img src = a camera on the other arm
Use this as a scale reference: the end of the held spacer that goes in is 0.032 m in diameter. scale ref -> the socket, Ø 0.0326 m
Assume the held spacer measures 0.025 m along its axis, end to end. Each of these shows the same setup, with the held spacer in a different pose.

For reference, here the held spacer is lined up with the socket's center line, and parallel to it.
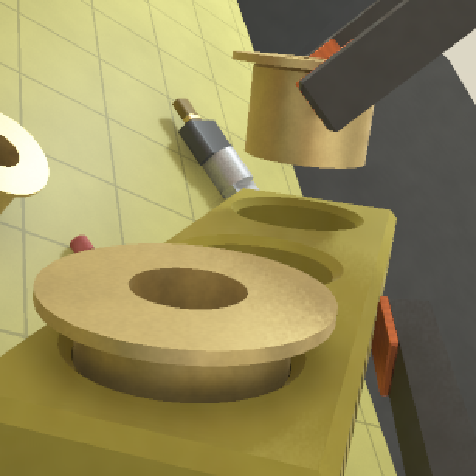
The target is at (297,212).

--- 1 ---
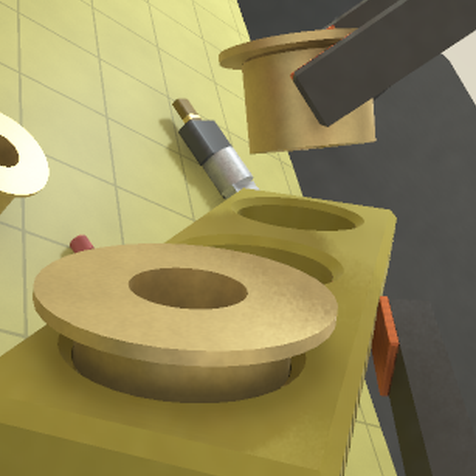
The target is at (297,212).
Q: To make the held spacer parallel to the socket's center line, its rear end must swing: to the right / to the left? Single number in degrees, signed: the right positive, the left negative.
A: 12
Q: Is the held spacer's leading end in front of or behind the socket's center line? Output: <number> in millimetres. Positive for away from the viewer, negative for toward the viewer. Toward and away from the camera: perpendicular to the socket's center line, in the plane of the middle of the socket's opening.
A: -6
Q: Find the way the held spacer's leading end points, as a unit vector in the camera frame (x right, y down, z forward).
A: [0.10, 0.99, 0.14]

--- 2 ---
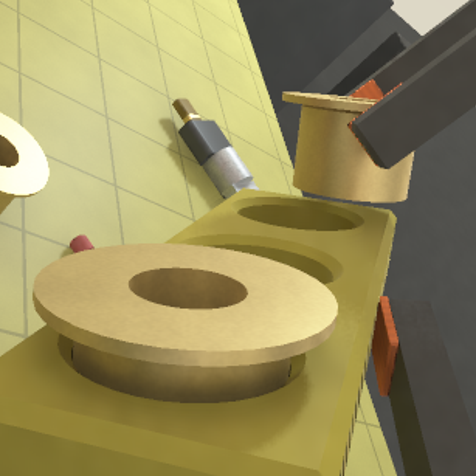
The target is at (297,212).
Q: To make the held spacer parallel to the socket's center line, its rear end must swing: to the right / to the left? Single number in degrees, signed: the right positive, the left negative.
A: 0
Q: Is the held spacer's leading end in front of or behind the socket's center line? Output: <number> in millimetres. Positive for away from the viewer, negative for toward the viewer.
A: 11
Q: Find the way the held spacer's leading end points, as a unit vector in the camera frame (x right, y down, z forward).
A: [-0.10, 0.96, 0.28]

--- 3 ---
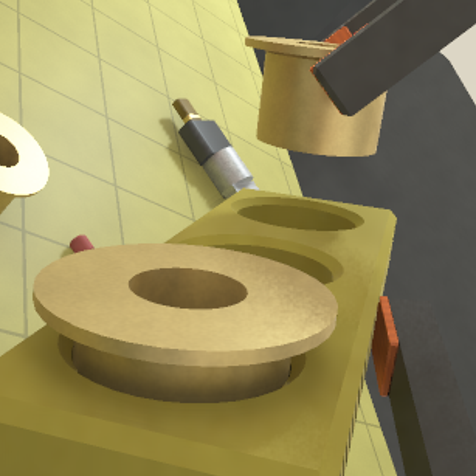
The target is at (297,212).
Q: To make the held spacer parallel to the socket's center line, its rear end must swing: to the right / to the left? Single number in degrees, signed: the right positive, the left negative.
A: -1
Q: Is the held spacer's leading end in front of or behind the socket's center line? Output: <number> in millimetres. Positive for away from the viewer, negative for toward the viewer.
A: 2
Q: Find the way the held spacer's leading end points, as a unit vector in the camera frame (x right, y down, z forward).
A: [-0.10, 0.93, 0.35]

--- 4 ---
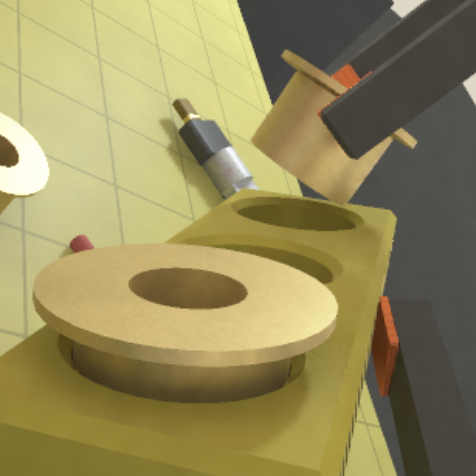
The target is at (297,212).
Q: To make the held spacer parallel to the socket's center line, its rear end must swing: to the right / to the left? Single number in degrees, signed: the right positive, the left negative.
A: -28
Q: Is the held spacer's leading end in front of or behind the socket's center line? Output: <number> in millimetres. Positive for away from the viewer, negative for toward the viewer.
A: 7
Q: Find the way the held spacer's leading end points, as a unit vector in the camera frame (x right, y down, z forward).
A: [-0.56, 0.79, 0.24]

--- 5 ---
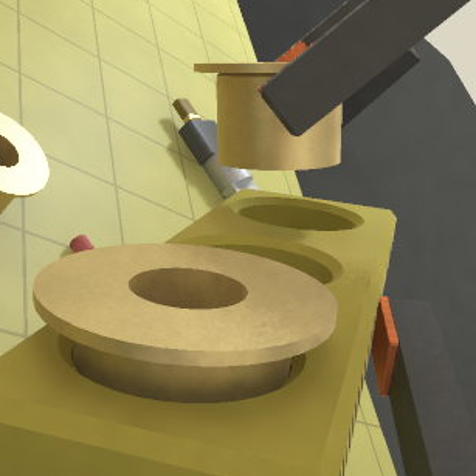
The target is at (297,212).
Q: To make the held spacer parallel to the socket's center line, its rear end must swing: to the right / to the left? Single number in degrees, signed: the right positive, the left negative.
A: 6
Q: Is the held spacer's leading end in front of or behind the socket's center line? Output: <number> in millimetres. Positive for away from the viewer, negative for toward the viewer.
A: -3
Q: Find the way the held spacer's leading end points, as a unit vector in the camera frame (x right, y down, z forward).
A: [0.01, 0.96, 0.29]

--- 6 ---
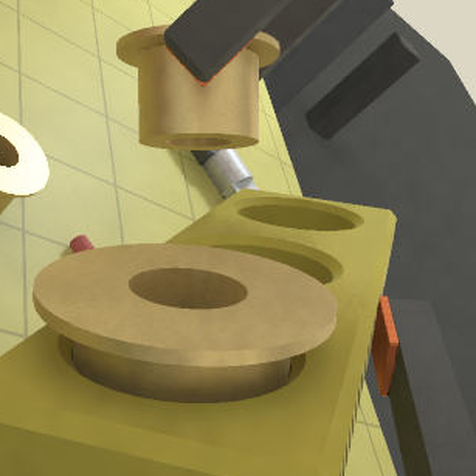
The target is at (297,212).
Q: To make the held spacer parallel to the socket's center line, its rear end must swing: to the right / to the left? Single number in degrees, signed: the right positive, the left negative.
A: 6
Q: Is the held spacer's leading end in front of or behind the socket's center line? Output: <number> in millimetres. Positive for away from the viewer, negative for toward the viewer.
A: 1
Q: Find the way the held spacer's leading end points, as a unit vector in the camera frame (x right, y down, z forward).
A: [0.01, 1.00, 0.04]

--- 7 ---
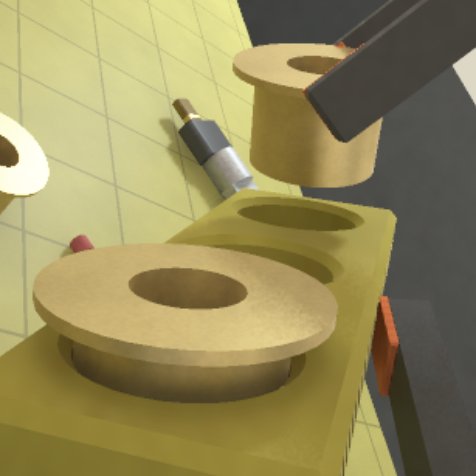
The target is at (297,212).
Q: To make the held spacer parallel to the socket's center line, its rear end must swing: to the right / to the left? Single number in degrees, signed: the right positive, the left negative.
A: 1
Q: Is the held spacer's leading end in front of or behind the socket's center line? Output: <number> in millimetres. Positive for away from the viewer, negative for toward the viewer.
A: -6
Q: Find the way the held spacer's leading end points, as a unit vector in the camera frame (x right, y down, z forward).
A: [-0.05, 0.86, 0.51]
